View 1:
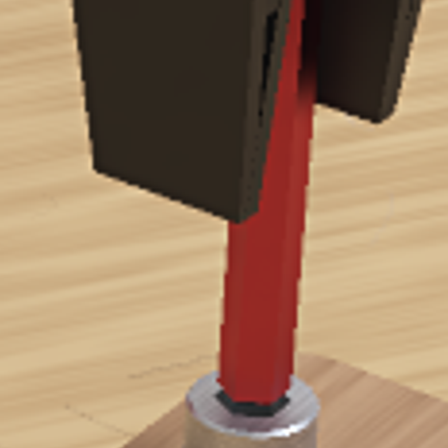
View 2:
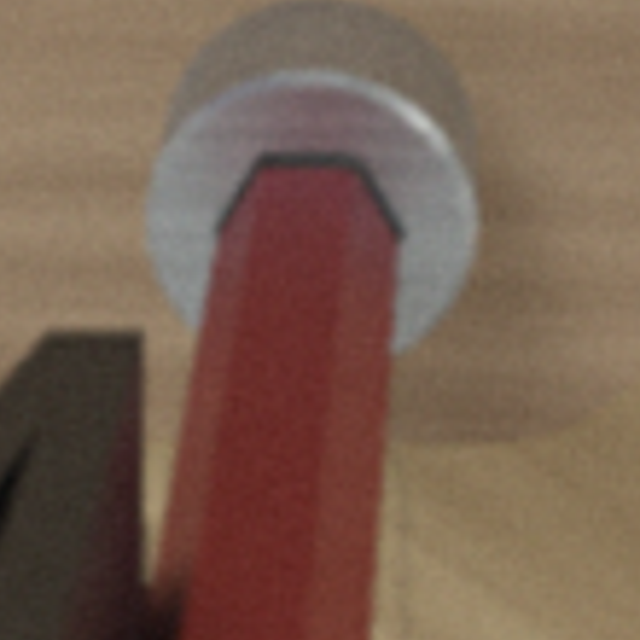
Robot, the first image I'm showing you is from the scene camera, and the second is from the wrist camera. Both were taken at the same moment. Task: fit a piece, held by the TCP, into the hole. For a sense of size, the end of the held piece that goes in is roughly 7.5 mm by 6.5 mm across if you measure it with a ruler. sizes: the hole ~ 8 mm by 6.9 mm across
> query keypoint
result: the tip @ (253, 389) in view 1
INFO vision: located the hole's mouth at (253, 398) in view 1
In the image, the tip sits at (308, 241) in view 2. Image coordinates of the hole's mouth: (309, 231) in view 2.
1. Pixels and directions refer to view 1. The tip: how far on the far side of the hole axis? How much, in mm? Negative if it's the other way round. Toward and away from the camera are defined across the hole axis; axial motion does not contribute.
0.0

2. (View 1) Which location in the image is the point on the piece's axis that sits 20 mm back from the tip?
(267, 216)

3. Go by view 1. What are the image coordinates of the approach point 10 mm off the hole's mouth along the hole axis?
(259, 313)

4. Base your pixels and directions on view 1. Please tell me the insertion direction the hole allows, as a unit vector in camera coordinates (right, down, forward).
[-0.08, 0.88, 0.47]

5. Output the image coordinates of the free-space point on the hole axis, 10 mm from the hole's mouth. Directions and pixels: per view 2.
(296, 327)

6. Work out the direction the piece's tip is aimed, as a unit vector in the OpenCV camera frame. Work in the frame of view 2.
[0.02, -0.28, 0.96]

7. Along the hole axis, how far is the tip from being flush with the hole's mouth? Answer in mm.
1.1 mm

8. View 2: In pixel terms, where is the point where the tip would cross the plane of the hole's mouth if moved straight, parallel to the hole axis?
(309, 231)

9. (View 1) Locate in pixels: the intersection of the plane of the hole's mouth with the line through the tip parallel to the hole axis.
(253, 398)
